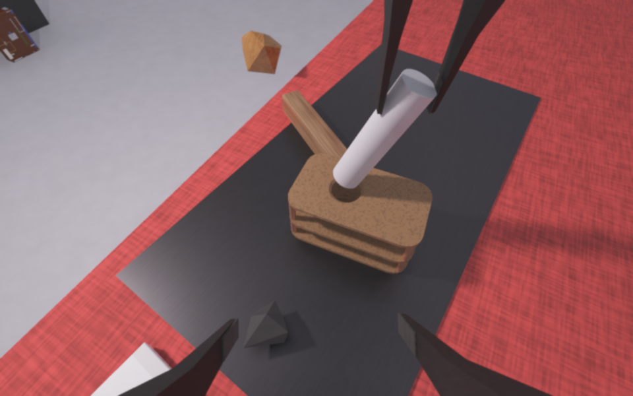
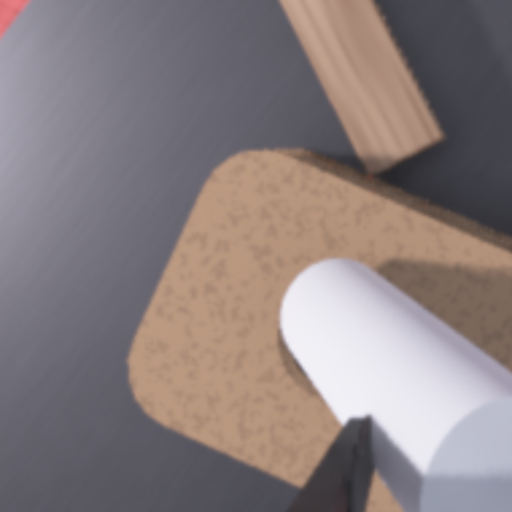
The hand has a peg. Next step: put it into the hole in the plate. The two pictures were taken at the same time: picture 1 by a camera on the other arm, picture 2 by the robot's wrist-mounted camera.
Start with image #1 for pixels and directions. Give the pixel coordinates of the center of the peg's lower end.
(346, 176)
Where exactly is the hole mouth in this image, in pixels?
(346, 189)
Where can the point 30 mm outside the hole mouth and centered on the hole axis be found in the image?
(350, 162)
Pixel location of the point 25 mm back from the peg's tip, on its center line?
(362, 156)
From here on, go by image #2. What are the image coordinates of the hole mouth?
(342, 336)
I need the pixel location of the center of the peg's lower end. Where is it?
(335, 313)
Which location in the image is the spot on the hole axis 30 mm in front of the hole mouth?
(322, 368)
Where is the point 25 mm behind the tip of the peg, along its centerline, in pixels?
(368, 346)
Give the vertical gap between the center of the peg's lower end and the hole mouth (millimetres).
8.6
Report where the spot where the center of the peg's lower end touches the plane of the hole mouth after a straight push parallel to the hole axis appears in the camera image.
(341, 306)
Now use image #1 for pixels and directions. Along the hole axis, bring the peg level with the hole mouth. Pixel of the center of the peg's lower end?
(345, 183)
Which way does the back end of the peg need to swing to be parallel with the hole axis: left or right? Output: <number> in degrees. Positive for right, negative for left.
-21
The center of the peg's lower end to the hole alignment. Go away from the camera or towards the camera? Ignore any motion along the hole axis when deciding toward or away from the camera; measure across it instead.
towards
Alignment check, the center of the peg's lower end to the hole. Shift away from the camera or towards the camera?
towards
